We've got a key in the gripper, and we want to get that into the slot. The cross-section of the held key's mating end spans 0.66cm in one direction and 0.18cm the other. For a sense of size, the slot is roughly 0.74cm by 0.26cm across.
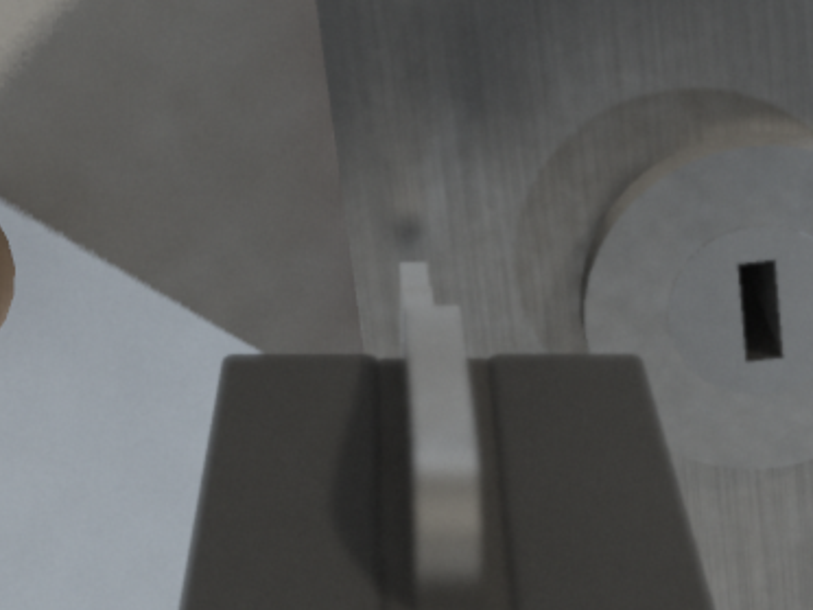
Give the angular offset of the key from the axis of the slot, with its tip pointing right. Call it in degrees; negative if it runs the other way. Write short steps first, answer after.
Tip at [413, 275]
30 mm back along its center line: [428, 491]
If it were straight, that would be at [428, 491]
The difference has a component of 0.0 px right
At about 17.98 px/mm, that's 0.0 / 17.98 = 0.0 mm
Its rear end leans asin(0.0 / 30) = 0° that way
Answer: 0
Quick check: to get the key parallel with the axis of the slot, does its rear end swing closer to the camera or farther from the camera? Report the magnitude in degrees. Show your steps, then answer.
If it were straight, the key would be seen about 23° from end-on
It's seen about 23° from end-on
Its rear end leans 23 - 23 = 0°
Answer: 0°
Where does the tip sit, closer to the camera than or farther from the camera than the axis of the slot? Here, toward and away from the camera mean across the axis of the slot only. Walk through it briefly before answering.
Tip at [413, 275], slot at [760, 310]
Gap along the axis ≈ 1.5 mm
Pushed straight in, it lands at [412, 267]
Its miss has a component of 123.6 px closer to the camera
Scale that way ≈ 13.4 px/mm
Offset = 123.6 / 13.4 = 9.2 mm
Answer: Closer
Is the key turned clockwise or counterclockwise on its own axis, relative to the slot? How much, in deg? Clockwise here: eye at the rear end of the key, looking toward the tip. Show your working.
Across its tip, its midline runs from [399, 275] to [426, 275]
Matched to the slot, that would run from [399, 277] to [426, 273]
So it's rolled about 7° clockwise
Answer: Clockwise, 7°
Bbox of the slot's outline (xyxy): [737, 259, 783, 362]
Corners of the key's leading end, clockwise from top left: [399, 261], [426, 261], [426, 289], [399, 289]
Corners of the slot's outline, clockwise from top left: [737, 263], [775, 259], [783, 357], [745, 362]
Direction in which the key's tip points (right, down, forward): [0.00, -0.29, 0.96]
